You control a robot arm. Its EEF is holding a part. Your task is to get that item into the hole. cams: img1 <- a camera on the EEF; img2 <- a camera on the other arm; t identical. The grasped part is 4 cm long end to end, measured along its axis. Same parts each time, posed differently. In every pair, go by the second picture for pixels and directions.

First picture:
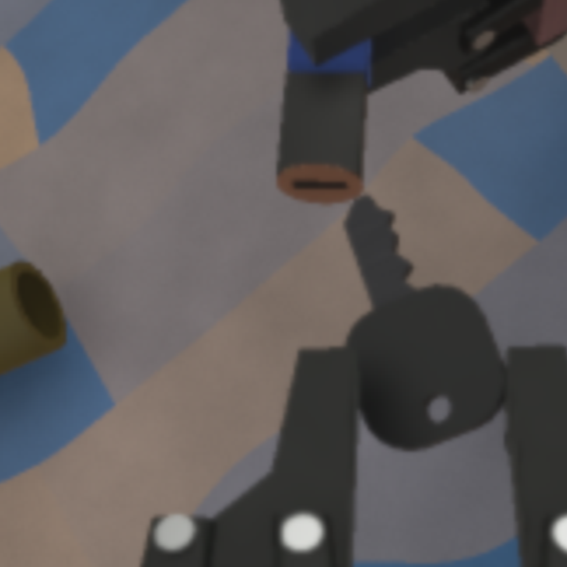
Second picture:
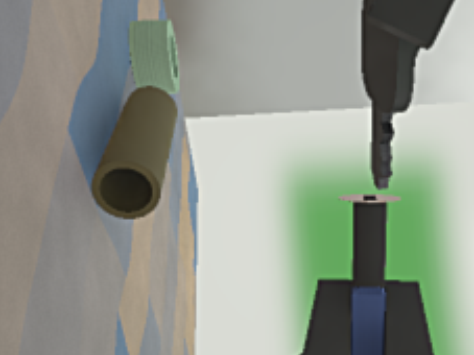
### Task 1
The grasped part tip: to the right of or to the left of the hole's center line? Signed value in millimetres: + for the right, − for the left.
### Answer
2.4
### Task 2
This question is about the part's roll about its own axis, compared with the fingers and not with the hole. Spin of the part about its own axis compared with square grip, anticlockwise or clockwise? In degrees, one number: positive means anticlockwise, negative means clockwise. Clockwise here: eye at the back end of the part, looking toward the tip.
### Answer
17
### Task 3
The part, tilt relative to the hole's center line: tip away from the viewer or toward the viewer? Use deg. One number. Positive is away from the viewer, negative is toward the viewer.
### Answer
21
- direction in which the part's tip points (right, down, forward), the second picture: [0.02, 0.86, 0.51]

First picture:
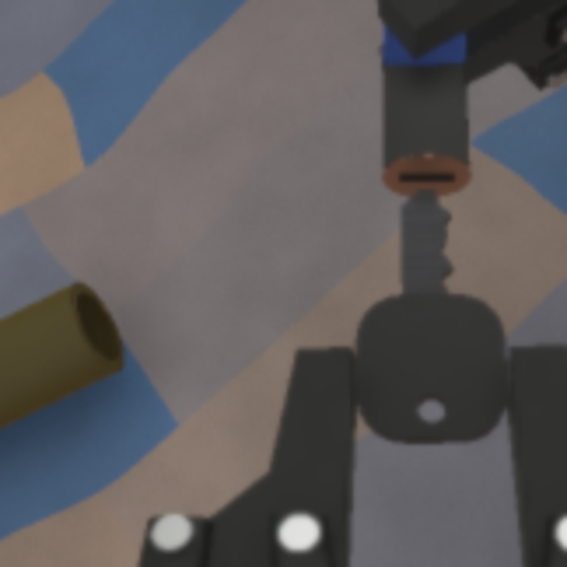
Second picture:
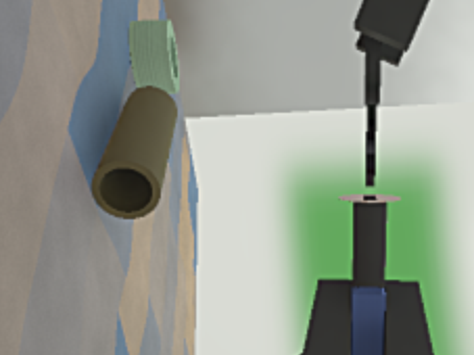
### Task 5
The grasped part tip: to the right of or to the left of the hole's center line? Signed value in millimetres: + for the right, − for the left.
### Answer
0.0
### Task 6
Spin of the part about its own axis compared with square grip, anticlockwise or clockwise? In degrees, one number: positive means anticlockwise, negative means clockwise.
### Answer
0
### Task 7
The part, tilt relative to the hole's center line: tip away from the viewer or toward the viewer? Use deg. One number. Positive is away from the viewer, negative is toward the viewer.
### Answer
0
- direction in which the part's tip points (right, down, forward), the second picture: [0.00, 0.98, 0.18]

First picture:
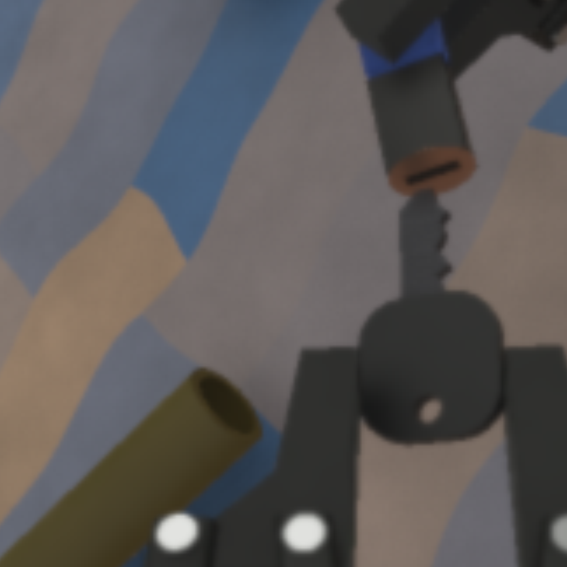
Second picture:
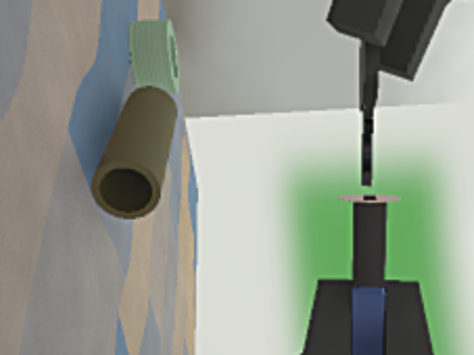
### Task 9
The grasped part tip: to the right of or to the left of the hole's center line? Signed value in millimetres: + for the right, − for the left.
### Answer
-0.7
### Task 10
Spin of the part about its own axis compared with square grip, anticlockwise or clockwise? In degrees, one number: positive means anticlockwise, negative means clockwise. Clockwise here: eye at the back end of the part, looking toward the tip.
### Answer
20
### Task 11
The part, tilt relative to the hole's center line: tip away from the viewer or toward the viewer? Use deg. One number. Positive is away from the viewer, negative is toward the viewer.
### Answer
-11
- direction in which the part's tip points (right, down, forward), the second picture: [-0.02, 1.00, -0.01]

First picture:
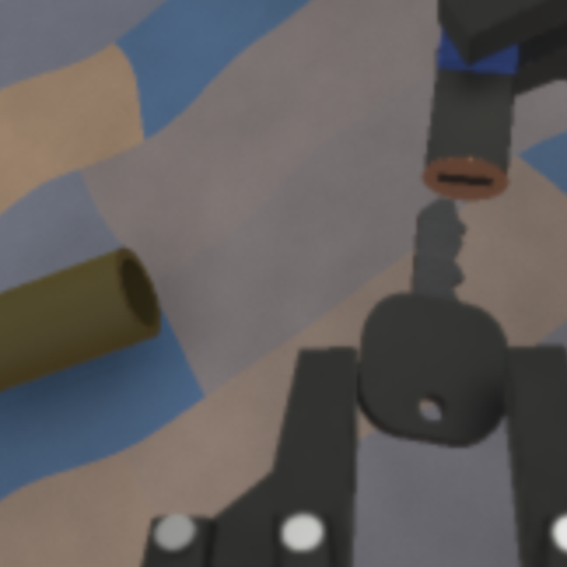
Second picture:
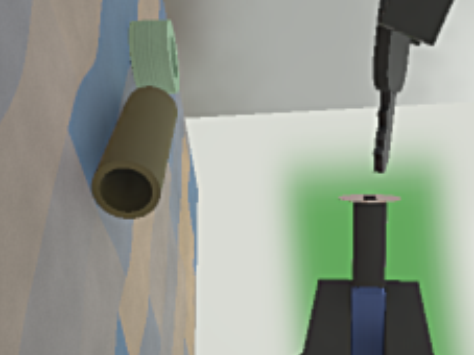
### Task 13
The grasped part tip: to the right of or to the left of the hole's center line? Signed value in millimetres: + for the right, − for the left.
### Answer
2.0
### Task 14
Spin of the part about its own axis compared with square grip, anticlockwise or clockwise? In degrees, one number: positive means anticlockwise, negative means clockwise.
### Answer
-15
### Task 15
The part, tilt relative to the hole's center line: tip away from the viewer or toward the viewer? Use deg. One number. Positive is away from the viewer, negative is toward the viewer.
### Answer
2
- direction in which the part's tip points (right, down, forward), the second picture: [-0.09, 0.97, 0.21]
